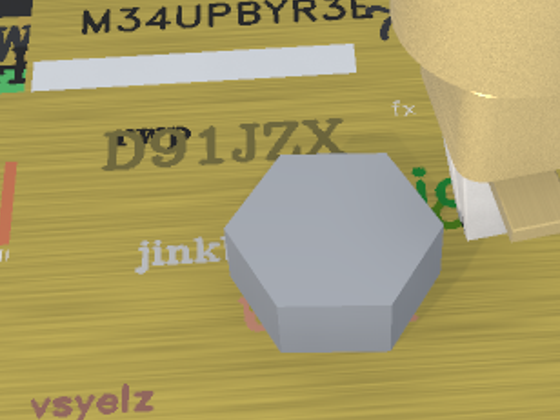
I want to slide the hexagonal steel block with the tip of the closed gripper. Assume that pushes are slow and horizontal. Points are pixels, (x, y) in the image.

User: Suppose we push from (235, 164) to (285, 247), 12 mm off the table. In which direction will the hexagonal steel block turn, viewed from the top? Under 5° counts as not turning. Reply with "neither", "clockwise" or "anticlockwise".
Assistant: anticlockwise
